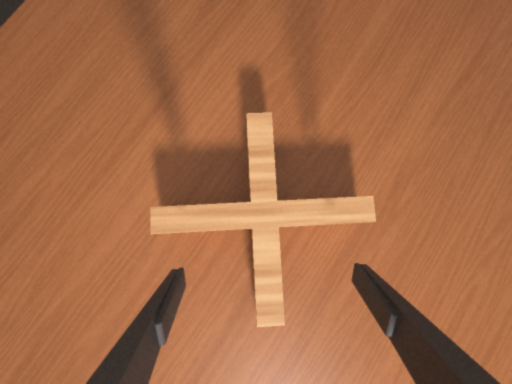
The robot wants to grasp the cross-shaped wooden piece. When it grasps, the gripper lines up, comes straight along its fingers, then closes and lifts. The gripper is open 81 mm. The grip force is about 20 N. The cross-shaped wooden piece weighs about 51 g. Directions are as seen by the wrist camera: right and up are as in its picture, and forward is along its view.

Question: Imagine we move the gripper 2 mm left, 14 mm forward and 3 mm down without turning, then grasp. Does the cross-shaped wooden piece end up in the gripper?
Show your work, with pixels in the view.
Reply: Open fingertips: (190, 271) and (338, 267)
Their height above the table: 30 mm
Way in: clear.
Between the pads: nothing. They close 6 mm short of it.
Answer: No

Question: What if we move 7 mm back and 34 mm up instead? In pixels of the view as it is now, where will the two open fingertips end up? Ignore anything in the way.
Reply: (180, 205) and (359, 202)

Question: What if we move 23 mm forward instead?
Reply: (198, 261) and (335, 257)

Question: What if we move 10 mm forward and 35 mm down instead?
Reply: (191, 336) and (344, 330)

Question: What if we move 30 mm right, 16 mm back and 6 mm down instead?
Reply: (246, 305) and (440, 298)

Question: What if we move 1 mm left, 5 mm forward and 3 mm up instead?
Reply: (186, 266) and (346, 261)

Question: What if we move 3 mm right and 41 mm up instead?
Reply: (191, 189) and (358, 187)
